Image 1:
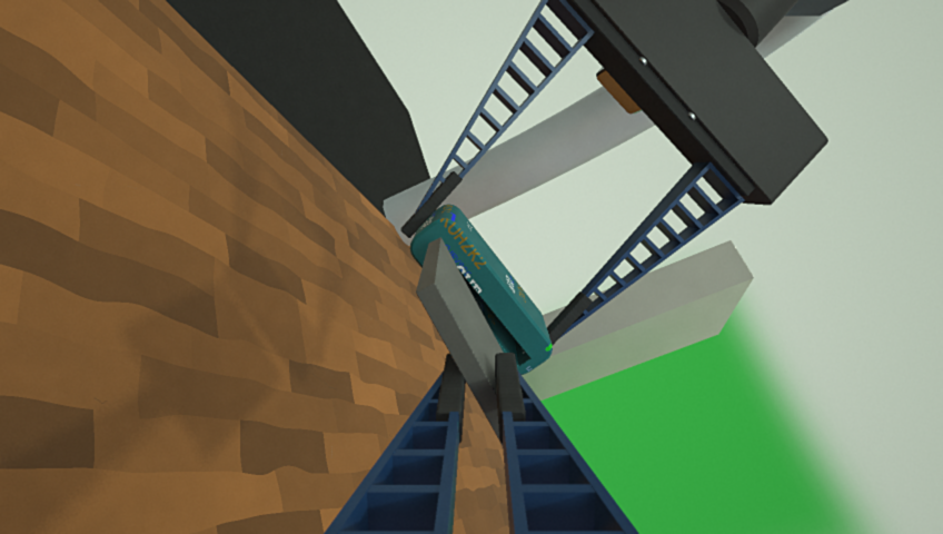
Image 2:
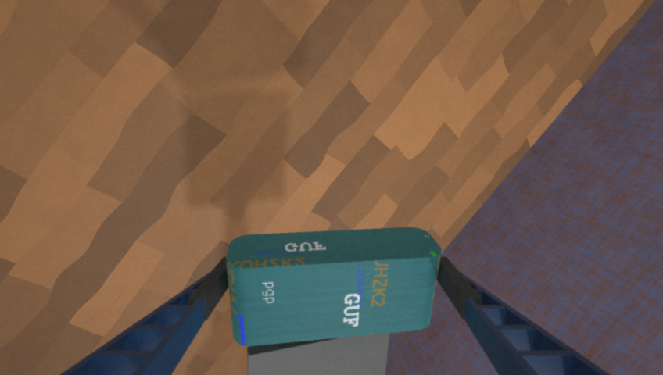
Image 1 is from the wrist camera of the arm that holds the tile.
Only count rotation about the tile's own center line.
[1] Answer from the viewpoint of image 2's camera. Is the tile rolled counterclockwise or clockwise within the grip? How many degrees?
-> Clockwise, 27.1°

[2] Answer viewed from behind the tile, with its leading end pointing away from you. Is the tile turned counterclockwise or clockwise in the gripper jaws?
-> Counterclockwise

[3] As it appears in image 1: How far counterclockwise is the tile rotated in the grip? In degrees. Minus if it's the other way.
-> 27.1

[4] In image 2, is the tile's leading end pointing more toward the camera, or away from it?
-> Toward

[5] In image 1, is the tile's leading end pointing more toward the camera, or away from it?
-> Away
